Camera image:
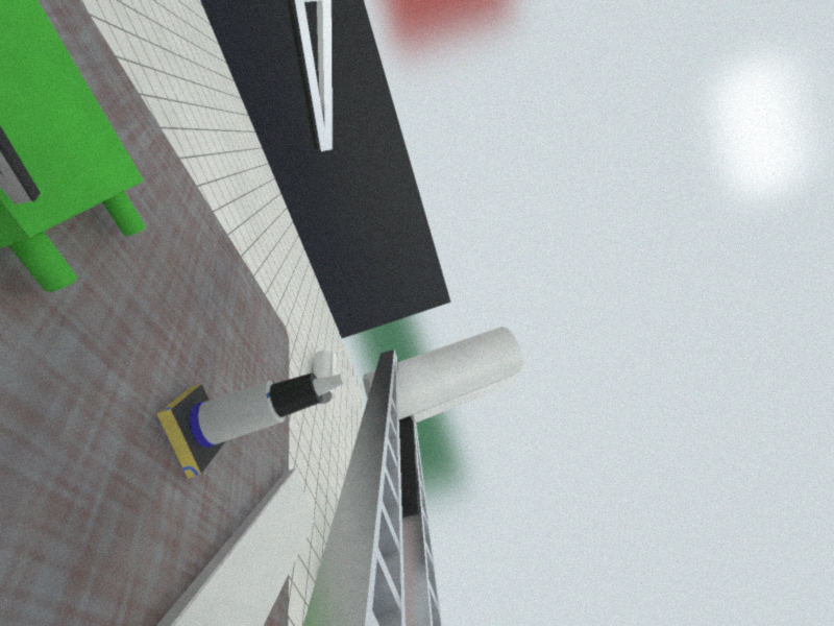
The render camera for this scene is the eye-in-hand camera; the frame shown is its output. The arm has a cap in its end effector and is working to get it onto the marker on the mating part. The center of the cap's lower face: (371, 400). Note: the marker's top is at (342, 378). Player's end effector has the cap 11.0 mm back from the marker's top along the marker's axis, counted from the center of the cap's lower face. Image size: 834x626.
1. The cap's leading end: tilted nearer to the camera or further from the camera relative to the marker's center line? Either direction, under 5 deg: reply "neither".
Nearer

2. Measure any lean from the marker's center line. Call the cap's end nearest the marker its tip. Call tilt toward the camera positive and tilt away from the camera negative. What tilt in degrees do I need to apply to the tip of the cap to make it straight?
-17°

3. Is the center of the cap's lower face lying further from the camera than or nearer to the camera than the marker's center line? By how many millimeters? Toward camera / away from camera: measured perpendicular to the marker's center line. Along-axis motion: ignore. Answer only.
24.0 mm nearer

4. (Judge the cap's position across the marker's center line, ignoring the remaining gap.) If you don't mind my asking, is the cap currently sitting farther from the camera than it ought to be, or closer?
closer
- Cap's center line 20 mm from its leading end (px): (433, 377)
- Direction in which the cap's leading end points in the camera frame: [-0.91, 0.29, -0.30]
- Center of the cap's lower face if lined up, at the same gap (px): (372, 368)
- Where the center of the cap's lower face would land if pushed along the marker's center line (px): (335, 412)
